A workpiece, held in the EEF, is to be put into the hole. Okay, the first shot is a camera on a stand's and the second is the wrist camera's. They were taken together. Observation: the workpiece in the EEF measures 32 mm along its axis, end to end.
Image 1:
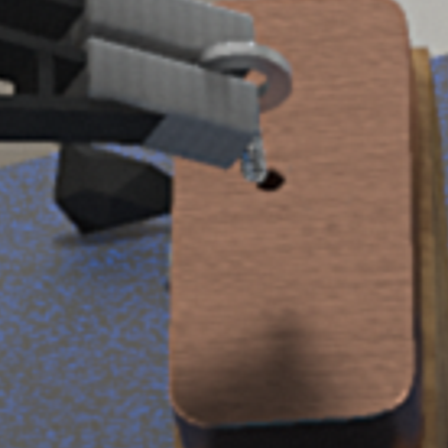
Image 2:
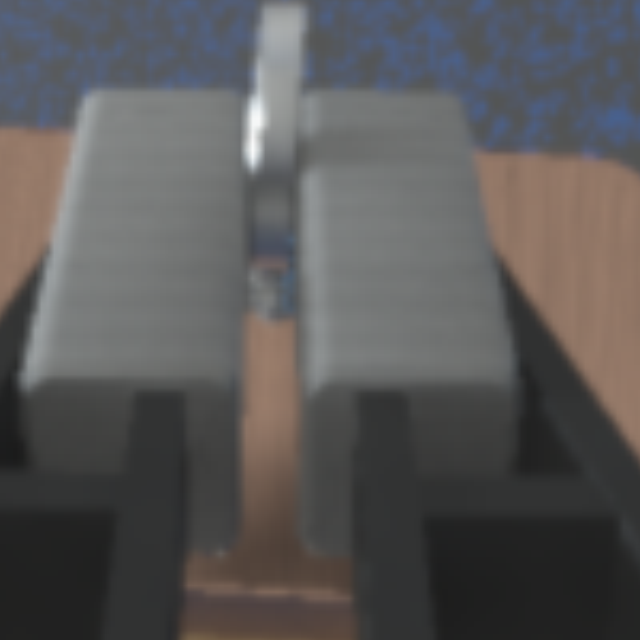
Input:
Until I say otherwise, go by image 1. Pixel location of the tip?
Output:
(254, 172)

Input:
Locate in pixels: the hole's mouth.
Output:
(270, 180)

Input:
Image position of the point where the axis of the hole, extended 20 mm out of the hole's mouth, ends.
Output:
(254, 104)

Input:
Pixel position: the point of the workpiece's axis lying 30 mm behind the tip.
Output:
(236, 56)

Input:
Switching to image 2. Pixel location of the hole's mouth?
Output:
(114, 382)

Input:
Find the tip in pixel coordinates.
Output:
(275, 298)

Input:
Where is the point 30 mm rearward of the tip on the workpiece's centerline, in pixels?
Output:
(277, 87)

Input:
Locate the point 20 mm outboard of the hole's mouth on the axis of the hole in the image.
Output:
(85, 292)

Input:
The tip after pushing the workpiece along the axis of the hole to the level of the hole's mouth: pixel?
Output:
(281, 390)

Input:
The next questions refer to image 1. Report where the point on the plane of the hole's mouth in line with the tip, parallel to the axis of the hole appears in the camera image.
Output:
(270, 248)

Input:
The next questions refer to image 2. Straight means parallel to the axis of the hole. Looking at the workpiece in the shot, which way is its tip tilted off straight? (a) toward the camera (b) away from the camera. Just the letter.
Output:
a

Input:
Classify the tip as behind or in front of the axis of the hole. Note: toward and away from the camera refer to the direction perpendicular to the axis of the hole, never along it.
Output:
In front

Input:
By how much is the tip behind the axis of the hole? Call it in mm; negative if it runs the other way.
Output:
-3.5

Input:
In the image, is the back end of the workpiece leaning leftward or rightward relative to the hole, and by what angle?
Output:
Rightward, 2.1°

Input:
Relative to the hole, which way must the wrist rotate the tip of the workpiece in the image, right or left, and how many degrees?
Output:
Right, 2.1 degrees

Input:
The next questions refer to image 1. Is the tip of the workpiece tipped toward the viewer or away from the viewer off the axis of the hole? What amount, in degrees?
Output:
Away, 1.9 deg

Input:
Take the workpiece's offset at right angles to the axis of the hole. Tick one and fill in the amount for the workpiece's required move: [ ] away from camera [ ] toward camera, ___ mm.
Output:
Away from camera, 13.3 mm

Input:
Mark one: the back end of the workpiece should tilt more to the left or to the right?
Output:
left

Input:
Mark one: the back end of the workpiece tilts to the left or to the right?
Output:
right
